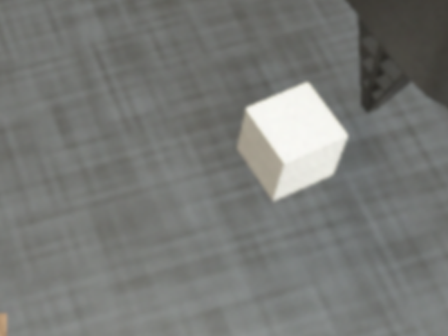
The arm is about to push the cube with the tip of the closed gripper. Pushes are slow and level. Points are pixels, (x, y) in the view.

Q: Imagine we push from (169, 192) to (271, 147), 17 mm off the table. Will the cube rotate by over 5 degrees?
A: No
